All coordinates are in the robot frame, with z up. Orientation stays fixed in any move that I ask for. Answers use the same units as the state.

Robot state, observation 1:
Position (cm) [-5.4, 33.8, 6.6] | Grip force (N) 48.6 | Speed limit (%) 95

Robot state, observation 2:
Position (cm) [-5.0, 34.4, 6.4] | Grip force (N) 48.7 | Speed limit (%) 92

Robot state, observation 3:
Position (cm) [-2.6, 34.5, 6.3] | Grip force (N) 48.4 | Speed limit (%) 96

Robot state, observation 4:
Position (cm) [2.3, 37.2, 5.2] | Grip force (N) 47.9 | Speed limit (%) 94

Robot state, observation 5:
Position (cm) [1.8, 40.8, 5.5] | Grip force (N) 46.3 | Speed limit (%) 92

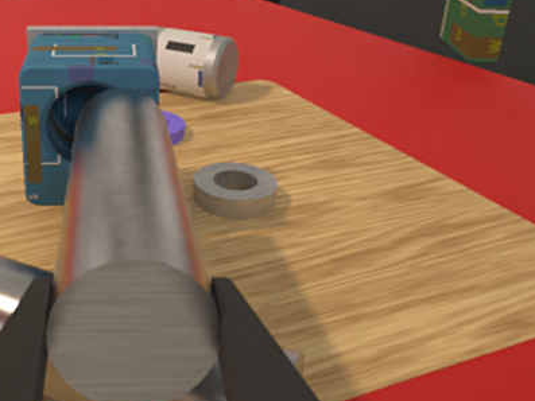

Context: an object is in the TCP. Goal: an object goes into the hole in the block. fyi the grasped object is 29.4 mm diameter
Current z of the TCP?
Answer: 5.5
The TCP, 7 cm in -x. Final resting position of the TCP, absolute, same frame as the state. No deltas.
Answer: [-5.2, 40.8, 5.5]
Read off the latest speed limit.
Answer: 92%
